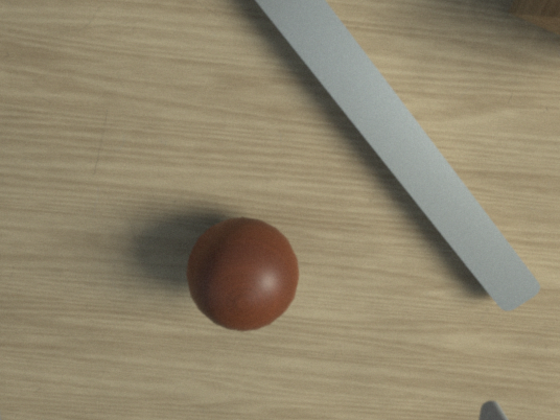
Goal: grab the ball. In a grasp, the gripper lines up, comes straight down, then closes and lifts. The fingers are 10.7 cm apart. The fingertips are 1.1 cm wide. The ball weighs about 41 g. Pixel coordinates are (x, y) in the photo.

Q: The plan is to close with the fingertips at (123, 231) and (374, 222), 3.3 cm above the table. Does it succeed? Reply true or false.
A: false
